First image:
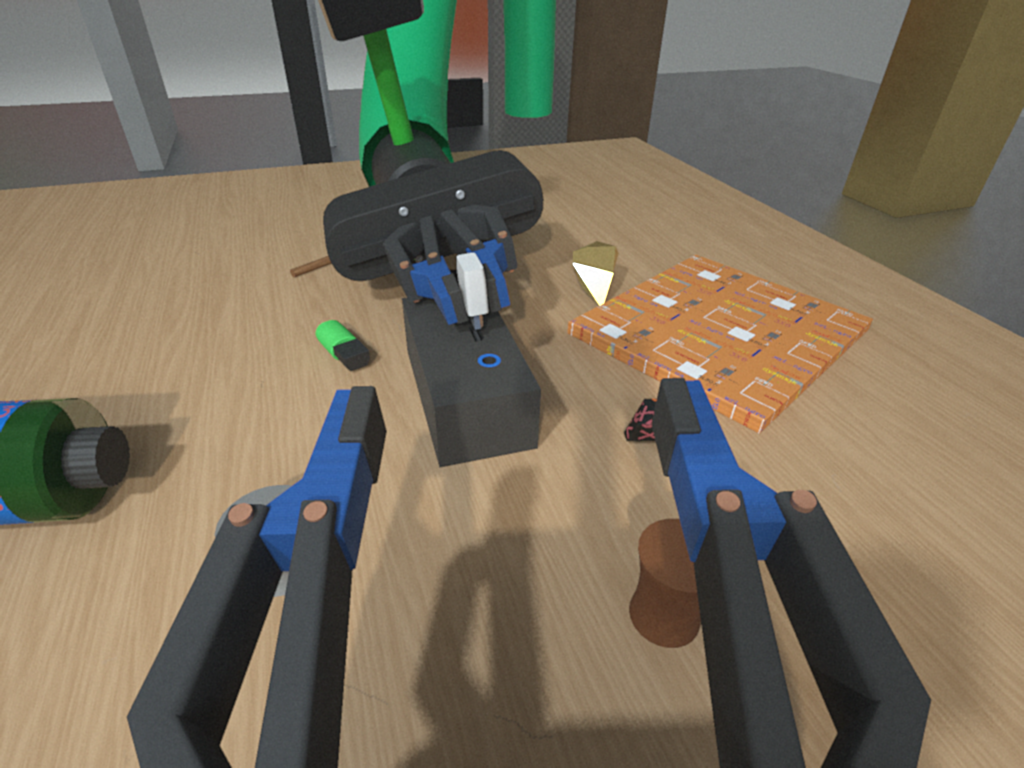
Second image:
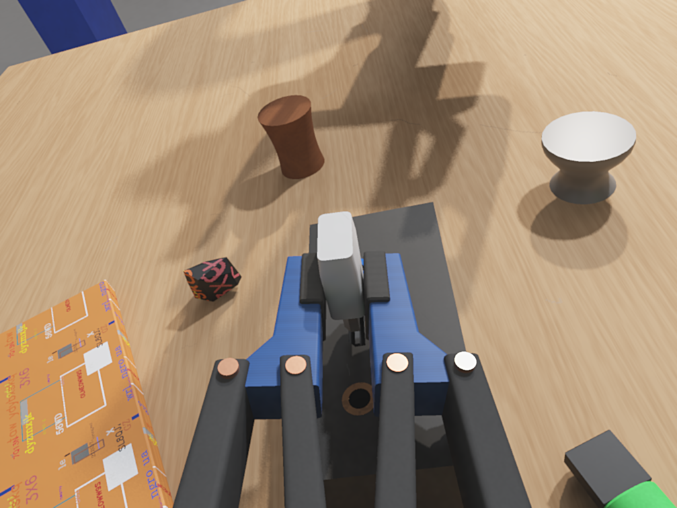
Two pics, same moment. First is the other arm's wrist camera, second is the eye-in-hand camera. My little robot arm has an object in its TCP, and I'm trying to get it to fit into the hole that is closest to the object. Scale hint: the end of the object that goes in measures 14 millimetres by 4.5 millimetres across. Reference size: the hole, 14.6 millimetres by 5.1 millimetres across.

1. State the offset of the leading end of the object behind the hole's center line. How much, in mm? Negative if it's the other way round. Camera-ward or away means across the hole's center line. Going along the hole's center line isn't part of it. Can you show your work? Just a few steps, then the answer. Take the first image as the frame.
The first image: tip at (476, 321), hole at (476, 333)
The second image: tip at (351, 313), hole at (356, 327)
Let g be the gap along the axis, d the offset away from the first image's camera, and s the offset to the right in the first image
s ≈ 0.0 mm
In the first image it looks 5.7 mm out along the axis: 0.85 g + 0.53 d = 5.7
In the second image it looks 4.2 mm out along the axis: 0.62 g - 0.7 d + 0.35 s = 4.2
Solving: g = 6.7 mm, d = 0.0 mm
=> 0.0
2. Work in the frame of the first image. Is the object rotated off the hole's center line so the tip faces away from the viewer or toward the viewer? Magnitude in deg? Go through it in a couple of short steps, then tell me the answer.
If it were straight, the object would be seen about 59° from end-on
It's seen about 58° from end-on
Its rear end leans 59 - 58 = 1° toward the viewer, so its tip points away from the viewer
=> 1 degree away
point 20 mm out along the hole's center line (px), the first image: (475, 297)
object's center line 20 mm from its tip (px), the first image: (472, 285)
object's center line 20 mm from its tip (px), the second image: (341, 267)
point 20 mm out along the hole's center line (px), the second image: (341, 284)
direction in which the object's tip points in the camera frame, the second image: [0.15, 0.70, 0.69]
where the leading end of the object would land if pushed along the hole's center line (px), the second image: (356, 326)
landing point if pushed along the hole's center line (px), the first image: (476, 333)
